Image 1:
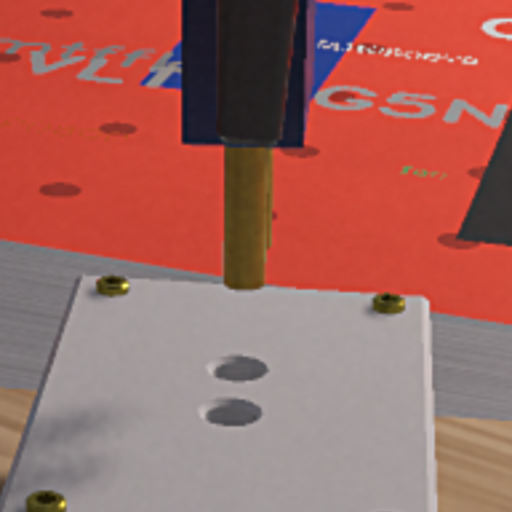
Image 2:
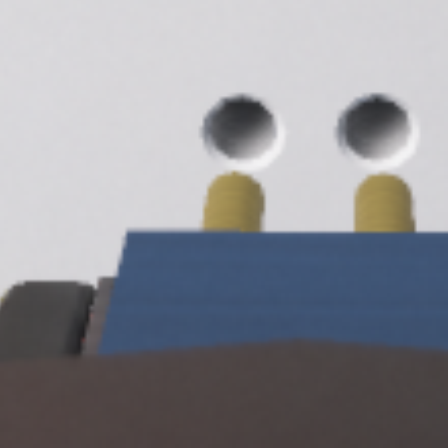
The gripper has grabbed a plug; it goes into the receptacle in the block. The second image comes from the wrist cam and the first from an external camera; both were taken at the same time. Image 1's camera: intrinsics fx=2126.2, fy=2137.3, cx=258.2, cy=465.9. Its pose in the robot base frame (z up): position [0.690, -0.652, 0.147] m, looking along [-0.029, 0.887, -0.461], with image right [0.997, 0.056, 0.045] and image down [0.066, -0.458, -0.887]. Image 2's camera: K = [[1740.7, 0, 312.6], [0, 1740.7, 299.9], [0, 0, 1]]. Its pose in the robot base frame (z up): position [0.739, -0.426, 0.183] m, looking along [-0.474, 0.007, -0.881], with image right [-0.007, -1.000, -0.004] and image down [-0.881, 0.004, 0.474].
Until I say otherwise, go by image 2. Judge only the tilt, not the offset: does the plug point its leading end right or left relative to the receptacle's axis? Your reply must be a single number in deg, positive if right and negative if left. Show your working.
Leading end at (309, 198)
20 mm back along its center line: (304, 324)
If it were straight, that would be at (307, 317)
The difference has a component of 3.6 px left
At about 14.07 px/mm, that's 3.6 / 14.07 = 0.3 mm
Its back end leans asin(0.3 / 20) = 1° that way, so its leading end points right
So: +1
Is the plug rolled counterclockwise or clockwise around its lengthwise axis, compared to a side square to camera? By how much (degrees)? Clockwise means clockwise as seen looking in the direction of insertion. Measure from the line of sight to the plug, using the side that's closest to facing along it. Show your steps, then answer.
Across its leading end, its midline runs from (207, 197) to (411, 199)
Square to the camera, that would run from (207, 194) to (410, 203)
So it's rolled about 2° counterclockwise
So: counterclockwise, 2 degrees
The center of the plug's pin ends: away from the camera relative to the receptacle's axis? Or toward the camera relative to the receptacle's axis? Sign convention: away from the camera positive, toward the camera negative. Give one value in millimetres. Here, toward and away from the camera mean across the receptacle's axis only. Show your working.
Image 2: leading end at (309, 198), receptacle at (310, 133)
Image 1: leading end at (247, 263), receptacle at (234, 389)
Let g be the gap along the axis, d the offset away from image 2's camera, and s the offset to the right in image 2
s ≈ 0.0 mm
In image 2 it looks 5.3 mm out along the axis: 0.39 g + 0.92 d = 5.3
In image 1 it looks 14.4 mm out along the axis: 0.9 g + 0.03 d - 0.43 s = 14.4
Solving: g = 16.0 mm, d = -1.0 mm
So: -1.0
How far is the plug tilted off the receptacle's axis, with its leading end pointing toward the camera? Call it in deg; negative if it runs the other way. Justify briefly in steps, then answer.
If it were straight, the plug would be seen about 25° from end-on
It's seen about 27° from end-on
Its back end leans 27 - 25 = 2° away from the camera, so its leading end points toward the camera
So: +2
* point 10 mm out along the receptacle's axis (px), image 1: (237, 311)
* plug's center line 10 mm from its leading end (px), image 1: (249, 180)
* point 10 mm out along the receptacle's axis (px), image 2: (309, 179)
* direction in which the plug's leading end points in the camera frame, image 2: [0.02, -0.50, 0.87]
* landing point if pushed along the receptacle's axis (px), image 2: (310, 123)
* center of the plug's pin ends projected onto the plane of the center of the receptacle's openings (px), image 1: (242, 390)
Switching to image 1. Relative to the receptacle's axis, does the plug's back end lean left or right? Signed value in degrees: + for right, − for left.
-2
